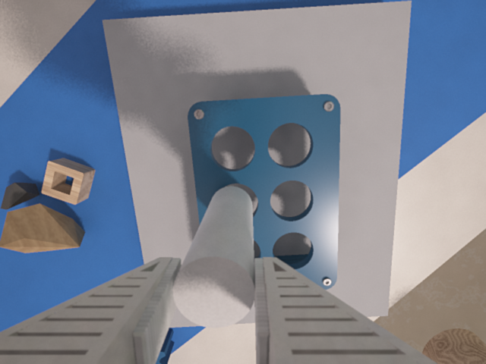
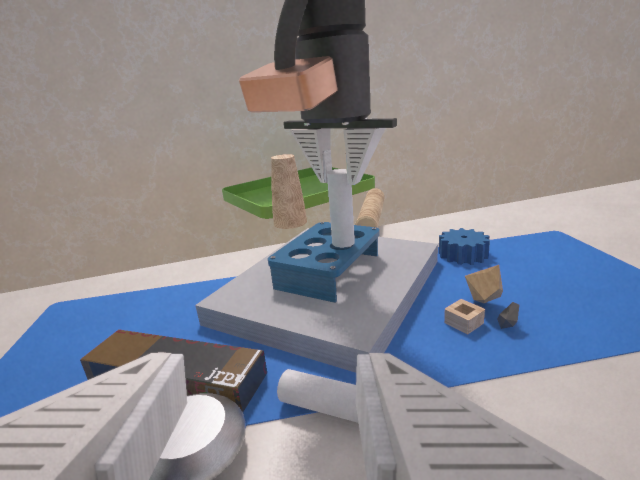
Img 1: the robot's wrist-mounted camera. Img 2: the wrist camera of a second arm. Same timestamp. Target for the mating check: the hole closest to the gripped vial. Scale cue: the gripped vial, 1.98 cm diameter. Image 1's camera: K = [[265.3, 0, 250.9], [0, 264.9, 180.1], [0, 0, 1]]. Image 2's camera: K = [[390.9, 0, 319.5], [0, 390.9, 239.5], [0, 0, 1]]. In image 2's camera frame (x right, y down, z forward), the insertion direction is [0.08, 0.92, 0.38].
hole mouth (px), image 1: (236, 204)
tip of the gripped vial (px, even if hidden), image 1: (231, 205)
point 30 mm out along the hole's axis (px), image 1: (232, 230)
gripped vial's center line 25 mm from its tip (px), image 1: (227, 226)
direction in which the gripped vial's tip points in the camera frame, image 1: [-0.01, -0.24, 0.97]
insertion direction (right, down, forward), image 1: [-0.01, -0.24, 0.97]
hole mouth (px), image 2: (341, 245)
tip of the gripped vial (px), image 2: (343, 243)
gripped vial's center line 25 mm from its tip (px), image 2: (341, 217)
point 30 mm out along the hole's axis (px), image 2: (339, 213)
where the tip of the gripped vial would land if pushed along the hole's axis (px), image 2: (343, 245)
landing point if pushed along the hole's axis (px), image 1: (231, 204)

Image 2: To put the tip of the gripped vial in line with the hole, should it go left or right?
left

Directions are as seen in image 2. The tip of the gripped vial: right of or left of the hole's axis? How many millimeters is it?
2.0 mm right

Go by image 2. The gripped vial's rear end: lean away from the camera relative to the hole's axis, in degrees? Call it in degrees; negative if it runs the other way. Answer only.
0.0

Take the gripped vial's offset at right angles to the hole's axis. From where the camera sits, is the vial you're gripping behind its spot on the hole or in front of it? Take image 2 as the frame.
In front

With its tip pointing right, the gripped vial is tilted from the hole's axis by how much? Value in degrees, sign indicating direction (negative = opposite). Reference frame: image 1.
0.0
